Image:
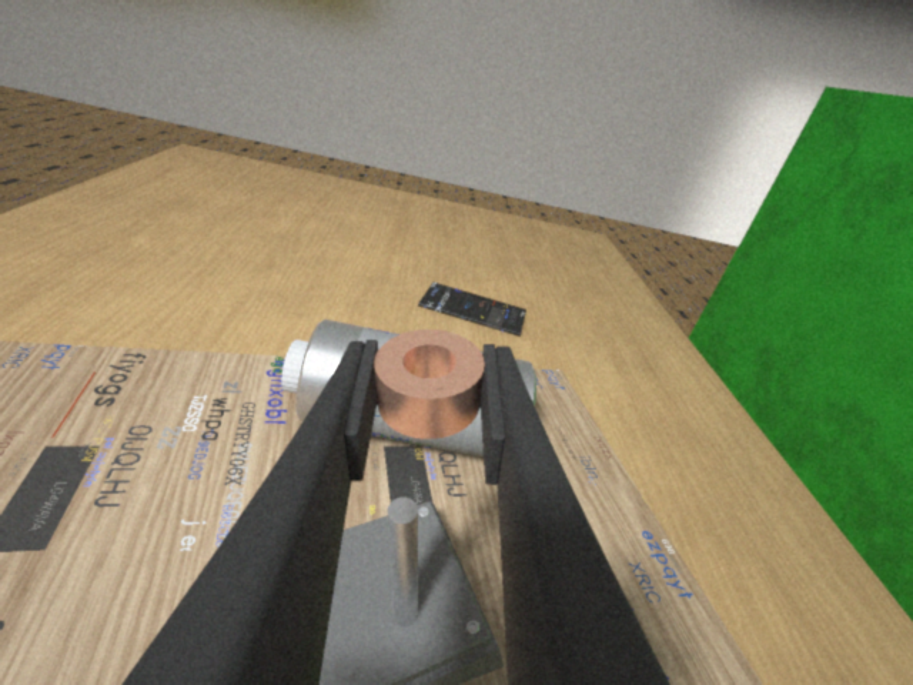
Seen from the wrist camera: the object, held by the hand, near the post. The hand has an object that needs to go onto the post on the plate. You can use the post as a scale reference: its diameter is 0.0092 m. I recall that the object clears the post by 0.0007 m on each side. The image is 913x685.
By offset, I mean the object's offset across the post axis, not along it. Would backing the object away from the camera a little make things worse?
No
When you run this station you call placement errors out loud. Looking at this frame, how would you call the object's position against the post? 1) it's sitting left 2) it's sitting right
2
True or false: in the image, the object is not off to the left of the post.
True
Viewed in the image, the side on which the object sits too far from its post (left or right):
Right
